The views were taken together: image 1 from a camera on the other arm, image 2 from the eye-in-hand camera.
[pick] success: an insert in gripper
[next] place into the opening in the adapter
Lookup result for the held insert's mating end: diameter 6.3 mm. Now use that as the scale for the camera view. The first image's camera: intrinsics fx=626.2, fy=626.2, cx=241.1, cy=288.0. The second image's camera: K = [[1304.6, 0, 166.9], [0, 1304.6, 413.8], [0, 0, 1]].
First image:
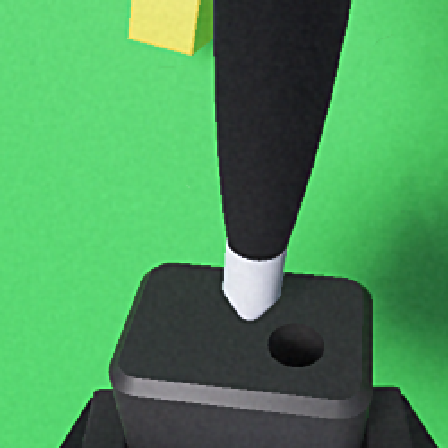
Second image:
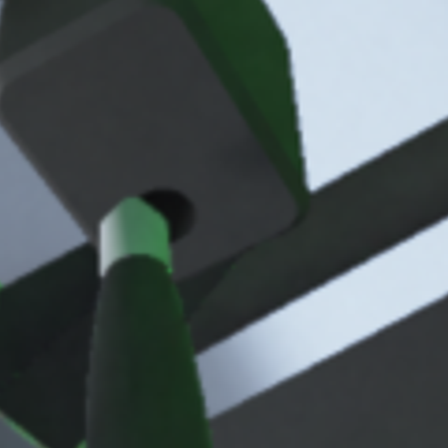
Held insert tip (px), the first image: (249, 311)
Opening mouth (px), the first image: (295, 344)
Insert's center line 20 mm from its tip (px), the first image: (265, 156)
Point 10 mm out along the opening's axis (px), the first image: (299, 283)
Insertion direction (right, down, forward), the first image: [0.02, 0.71, 0.70]
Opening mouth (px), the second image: (163, 216)
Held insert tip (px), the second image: (131, 209)
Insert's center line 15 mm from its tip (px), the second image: (139, 316)
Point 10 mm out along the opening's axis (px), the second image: (162, 277)
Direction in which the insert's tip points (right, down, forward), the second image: [-0.06, -0.73, 0.68]
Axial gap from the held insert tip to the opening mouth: 5.3 mm
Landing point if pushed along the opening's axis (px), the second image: (133, 178)
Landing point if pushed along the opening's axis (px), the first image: (250, 341)
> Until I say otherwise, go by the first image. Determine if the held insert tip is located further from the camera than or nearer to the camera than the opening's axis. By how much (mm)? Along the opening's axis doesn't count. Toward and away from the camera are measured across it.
0.3 mm further
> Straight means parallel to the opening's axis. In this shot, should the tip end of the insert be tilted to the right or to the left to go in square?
It should be tilted to the right.
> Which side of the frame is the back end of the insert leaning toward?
Right
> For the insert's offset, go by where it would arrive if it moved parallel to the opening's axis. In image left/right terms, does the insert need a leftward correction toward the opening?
No
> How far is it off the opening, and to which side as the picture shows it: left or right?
5.4 mm to the left
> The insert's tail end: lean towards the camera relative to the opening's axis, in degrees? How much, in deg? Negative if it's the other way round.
-1
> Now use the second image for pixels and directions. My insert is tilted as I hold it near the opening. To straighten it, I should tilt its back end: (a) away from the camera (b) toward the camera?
b
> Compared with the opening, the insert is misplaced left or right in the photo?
Left
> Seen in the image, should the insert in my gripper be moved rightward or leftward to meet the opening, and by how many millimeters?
Rightward, 3.1 mm
